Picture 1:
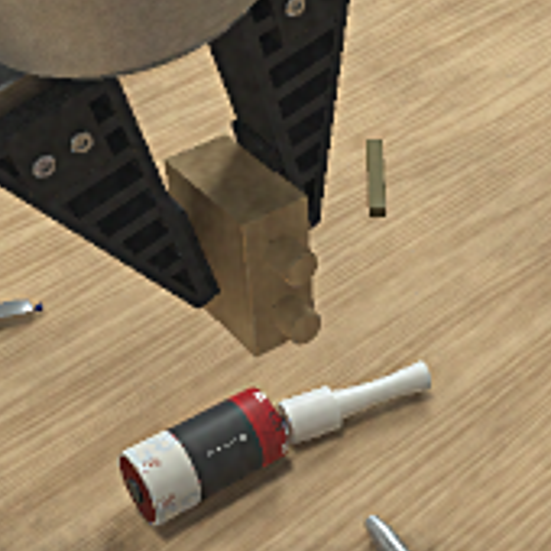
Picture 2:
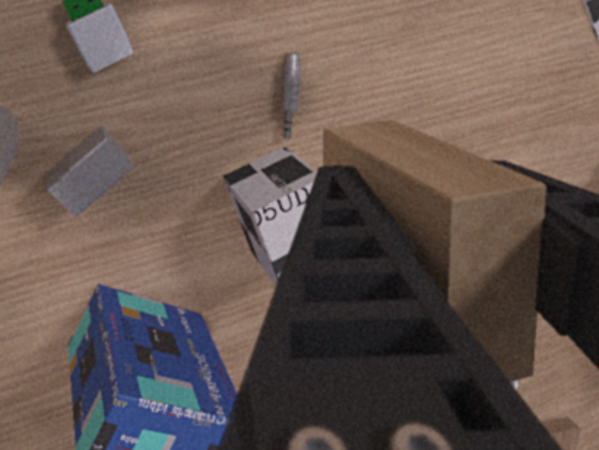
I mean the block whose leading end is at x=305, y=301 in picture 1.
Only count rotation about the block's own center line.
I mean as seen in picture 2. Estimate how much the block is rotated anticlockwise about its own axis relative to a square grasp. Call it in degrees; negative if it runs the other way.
14
